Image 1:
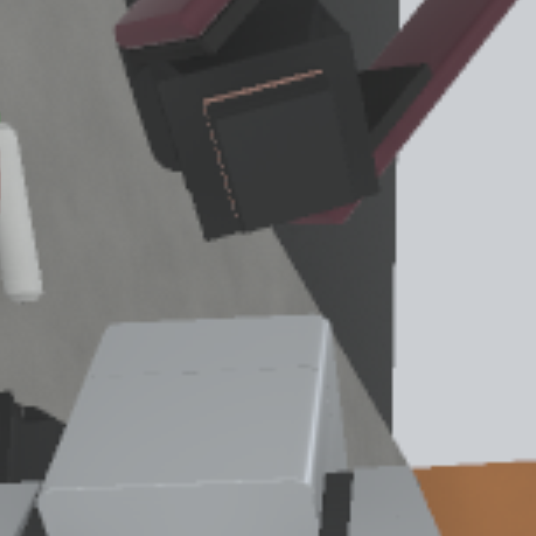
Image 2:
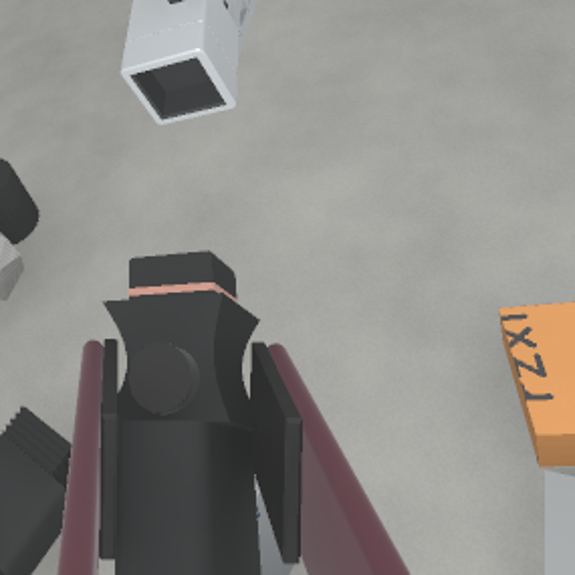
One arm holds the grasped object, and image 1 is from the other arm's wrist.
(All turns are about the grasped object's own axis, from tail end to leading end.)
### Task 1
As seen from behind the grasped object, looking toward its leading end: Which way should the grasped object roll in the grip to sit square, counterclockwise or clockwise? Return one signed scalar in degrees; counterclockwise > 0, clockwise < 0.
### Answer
-23
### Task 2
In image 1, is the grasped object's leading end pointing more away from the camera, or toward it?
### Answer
toward
